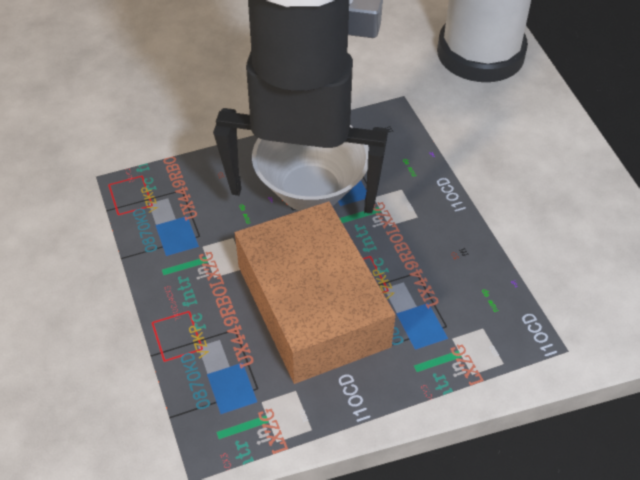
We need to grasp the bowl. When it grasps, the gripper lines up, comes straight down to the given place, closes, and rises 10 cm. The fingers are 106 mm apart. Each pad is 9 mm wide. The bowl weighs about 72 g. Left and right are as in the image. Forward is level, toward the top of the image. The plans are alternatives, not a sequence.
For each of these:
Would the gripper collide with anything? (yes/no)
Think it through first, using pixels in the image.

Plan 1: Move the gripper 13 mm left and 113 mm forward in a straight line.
Path of the gripper's tip: [302, 201] to [289, 108]
Height above the table: 34 mm to 34 mm
After 24 mm, a finger hits the bowl at [361, 177].
Answer: yes

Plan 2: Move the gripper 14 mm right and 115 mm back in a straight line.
Path of the gripper's tip: [302, 201] to [318, 315]
Height above the table: 34 mm to 34 mm
After 48 mm, a finger hits the box at [241, 230].
Answer: yes

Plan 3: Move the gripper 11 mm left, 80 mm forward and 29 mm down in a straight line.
Path of the gripper's tip: [302, 201] to [291, 156]
Height above the table: 34 mm to 5 mm
After 27 mm, a finger hits the bowl at [362, 176].
Answer: yes
